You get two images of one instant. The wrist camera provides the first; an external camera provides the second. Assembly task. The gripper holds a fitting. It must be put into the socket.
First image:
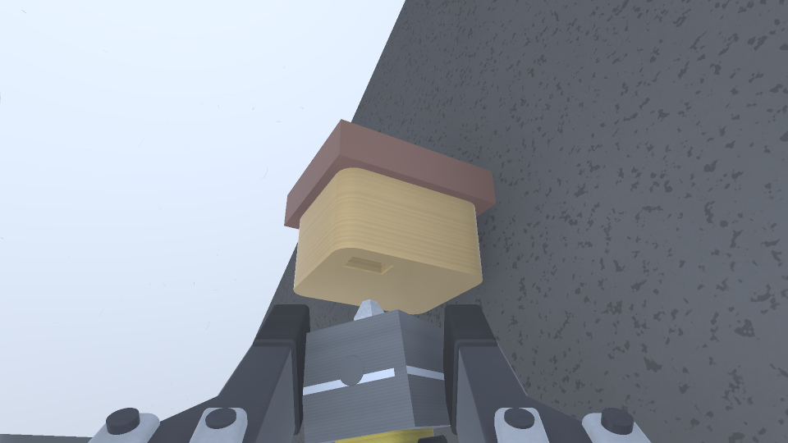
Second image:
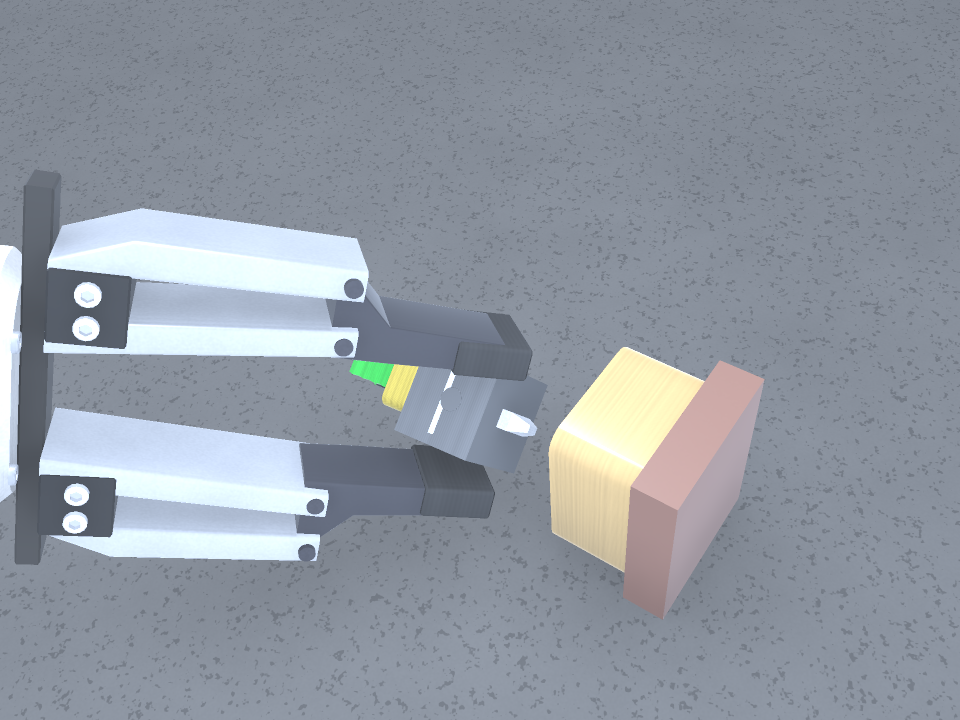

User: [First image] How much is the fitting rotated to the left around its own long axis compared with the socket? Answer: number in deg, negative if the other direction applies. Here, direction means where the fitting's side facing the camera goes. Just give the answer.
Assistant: -35
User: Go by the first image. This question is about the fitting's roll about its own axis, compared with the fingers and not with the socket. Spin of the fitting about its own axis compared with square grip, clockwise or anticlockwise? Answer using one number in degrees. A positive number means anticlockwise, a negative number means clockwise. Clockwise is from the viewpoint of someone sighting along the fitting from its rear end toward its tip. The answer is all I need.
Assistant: 26
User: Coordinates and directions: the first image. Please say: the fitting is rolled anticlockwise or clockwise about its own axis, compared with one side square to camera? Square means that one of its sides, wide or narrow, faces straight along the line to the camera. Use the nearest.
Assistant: anticlockwise
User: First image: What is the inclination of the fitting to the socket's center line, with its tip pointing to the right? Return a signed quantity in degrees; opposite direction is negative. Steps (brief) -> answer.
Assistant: Tip at (370, 301)
30 mm back along its center line: (385, 424)
If it were straight, that would be at (368, 424)
The difference has a component of 16.7 px to the right
At about 4.26 px/mm, that's 16.7 / 4.26 = 3.9 mm
Its rear end leans asin(3.9 / 30) = 7° that way, so its tip points to the left
Answer: -7
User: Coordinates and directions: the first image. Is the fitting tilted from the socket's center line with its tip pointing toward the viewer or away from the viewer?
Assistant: toward
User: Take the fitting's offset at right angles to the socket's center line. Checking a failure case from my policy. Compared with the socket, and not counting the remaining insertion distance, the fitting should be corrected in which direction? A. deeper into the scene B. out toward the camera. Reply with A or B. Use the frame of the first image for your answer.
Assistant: A
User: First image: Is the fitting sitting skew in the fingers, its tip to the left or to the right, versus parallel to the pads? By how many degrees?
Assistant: left, 8°
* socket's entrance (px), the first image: (367, 266)
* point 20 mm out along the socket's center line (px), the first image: (366, 338)
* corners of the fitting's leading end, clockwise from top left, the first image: (362, 301), (369, 299), (377, 302), (370, 304)
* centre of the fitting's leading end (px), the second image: (532, 430)
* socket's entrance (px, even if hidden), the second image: (568, 444)
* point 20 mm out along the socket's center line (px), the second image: (504, 412)
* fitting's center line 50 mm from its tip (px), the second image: (391, 374)
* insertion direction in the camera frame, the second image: [0.81, 0.39, -0.43]
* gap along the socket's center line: 10.5 mm
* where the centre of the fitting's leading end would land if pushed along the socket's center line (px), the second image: (566, 447)
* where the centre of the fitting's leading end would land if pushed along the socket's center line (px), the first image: (370, 265)
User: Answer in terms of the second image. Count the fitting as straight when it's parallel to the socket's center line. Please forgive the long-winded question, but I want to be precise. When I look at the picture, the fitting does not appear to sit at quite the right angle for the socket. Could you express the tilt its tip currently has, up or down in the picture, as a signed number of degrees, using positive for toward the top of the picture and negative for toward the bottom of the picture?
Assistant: +5°
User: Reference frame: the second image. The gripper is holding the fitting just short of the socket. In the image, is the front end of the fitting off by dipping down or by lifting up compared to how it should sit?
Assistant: up
